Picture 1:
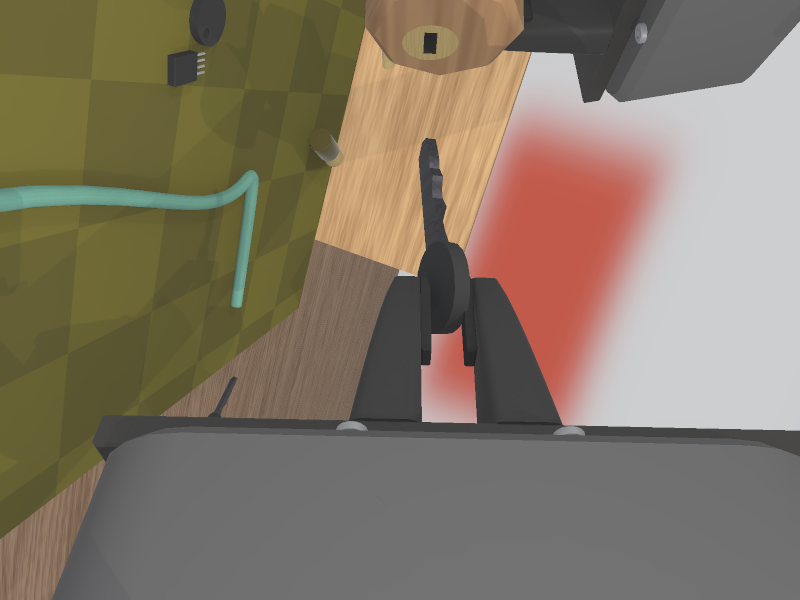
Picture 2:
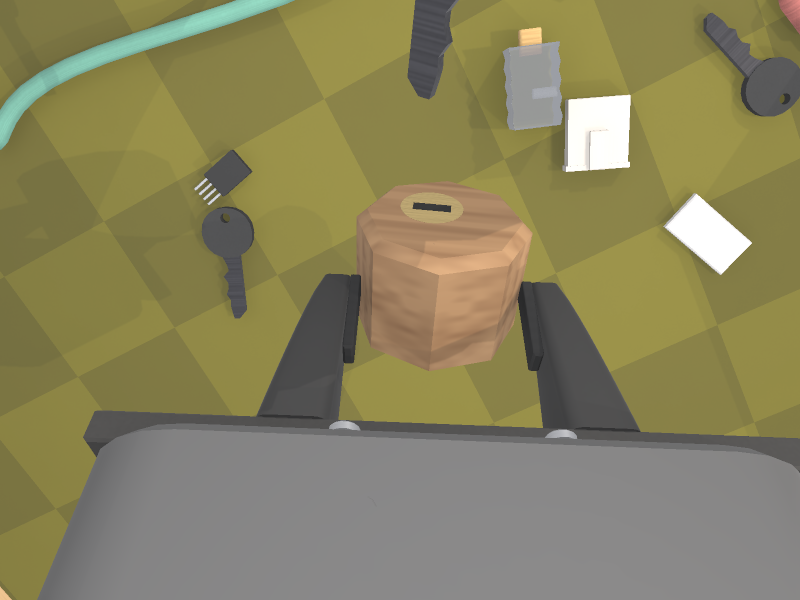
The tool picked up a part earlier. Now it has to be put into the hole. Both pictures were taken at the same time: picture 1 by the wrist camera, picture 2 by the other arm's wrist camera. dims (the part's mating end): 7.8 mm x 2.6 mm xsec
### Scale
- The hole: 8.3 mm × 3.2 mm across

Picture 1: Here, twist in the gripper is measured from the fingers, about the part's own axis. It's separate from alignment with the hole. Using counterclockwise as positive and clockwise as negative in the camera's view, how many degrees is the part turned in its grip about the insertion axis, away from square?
-21°
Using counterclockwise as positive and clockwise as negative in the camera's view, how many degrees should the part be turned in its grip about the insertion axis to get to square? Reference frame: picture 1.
+21°
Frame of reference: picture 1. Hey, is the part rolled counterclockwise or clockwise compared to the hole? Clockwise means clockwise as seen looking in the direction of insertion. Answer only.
clockwise
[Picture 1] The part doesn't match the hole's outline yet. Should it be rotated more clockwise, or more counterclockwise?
It should be rotated more counterclockwise.
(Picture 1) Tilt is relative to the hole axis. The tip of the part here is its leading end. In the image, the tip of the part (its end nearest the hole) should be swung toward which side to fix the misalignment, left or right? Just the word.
right
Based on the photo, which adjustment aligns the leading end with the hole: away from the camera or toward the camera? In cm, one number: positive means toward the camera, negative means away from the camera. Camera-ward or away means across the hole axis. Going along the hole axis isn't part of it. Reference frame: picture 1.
+0.3
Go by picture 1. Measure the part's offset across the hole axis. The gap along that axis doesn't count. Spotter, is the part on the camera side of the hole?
No
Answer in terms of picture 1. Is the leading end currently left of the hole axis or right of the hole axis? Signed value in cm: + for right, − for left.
0.0
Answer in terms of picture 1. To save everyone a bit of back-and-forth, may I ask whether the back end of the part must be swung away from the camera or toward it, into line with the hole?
Away
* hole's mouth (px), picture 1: (430, 43)
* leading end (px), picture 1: (428, 141)
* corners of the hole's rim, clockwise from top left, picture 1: (424, 32), (437, 32), (435, 53), (423, 53)
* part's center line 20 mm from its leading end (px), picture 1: (435, 218)
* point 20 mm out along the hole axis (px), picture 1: (429, 118)
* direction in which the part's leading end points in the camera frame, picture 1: [-0.07, -0.97, 0.25]
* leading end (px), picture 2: (426, 95)
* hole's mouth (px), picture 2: (432, 207)
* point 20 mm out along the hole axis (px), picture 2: (439, 117)
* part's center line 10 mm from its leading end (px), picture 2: (433, 43)
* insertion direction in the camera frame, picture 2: [-0.05, 0.79, 0.61]
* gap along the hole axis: 2.4 cm
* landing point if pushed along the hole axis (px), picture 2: (418, 206)
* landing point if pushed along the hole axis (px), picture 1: (430, 50)
